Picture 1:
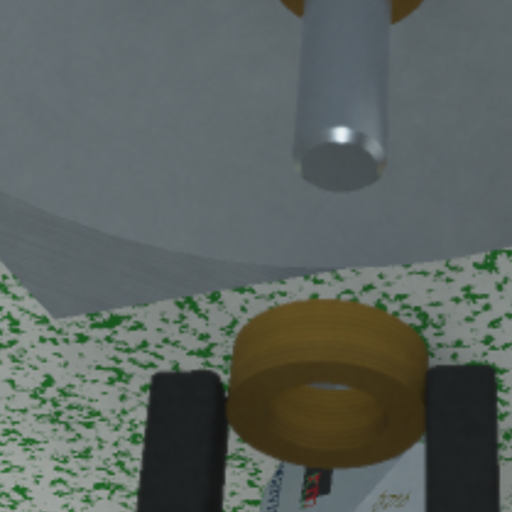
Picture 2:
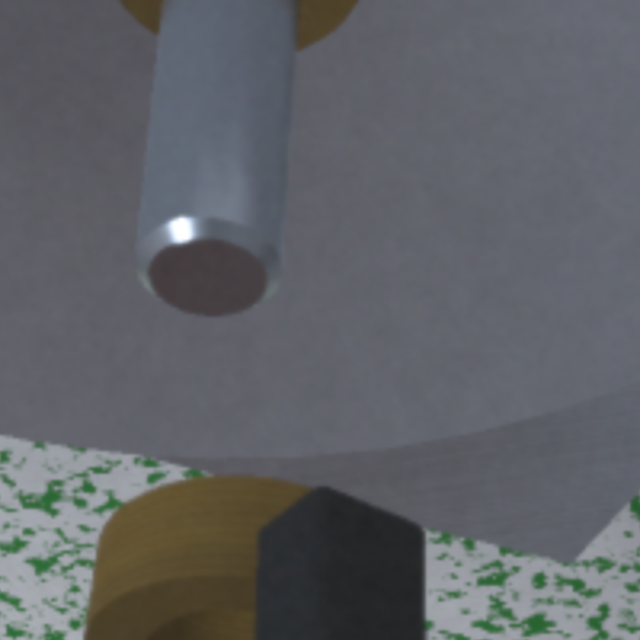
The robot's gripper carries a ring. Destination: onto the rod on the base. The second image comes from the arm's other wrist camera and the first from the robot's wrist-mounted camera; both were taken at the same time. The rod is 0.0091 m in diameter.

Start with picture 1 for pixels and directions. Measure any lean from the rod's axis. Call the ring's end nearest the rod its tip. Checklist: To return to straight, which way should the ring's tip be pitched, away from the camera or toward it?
The tip should be pitched 2° toward the camera.
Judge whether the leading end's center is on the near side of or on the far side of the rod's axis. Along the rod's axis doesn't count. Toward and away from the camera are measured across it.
far side
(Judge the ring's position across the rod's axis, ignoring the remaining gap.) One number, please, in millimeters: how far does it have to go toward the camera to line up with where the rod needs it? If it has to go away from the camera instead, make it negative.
+4.8 mm
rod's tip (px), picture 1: (339, 167)
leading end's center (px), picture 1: (331, 356)
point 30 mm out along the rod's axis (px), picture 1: (325, 440)
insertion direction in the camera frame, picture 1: [0.02, -0.86, 0.52]
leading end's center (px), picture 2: (251, 561)
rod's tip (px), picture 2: (207, 278)
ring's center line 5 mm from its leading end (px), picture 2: (243, 635)
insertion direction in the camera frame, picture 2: [0.04, -0.86, 0.50]
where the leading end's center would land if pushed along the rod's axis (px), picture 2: (268, 312)
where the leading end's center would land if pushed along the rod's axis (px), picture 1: (339, 199)
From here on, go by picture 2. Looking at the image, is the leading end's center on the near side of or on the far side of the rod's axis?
far side
